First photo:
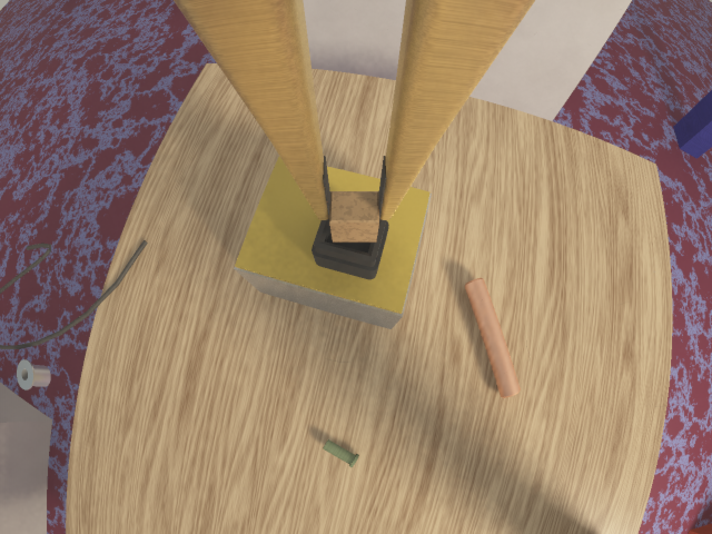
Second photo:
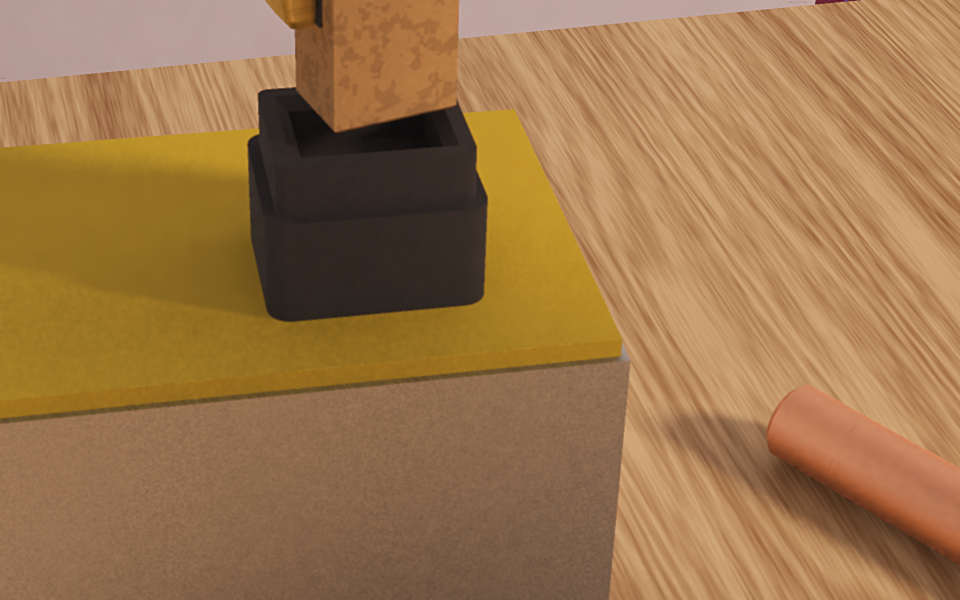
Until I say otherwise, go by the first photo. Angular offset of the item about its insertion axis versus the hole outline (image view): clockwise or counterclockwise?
counterclockwise

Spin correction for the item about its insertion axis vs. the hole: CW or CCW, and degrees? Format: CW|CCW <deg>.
CW 16

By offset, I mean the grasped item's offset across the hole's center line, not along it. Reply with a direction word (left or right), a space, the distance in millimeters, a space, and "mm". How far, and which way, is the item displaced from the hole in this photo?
right 2.0 mm

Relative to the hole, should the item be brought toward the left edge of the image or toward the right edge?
It should be brought toward the left edge.

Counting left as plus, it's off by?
-2.0 mm
